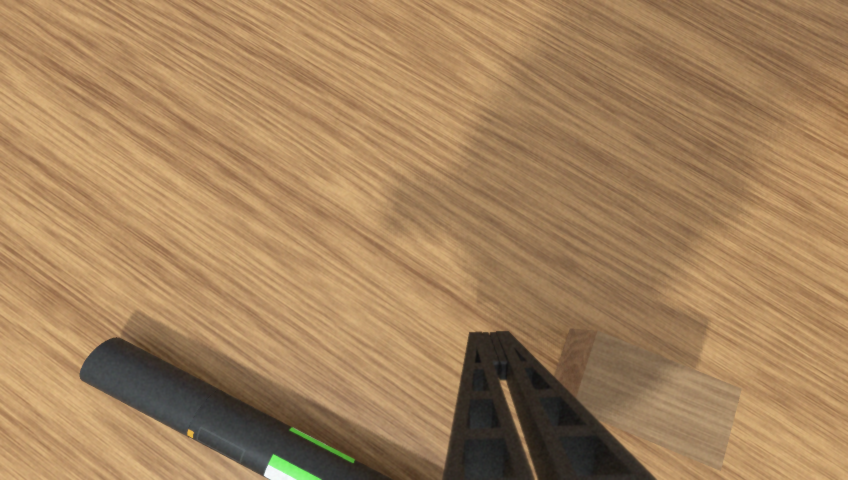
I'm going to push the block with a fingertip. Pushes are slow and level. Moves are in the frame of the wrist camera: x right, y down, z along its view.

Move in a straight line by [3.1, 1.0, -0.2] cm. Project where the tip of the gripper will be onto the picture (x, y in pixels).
[586, 373]

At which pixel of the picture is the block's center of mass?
[636, 391]

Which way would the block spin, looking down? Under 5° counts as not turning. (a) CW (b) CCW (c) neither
c
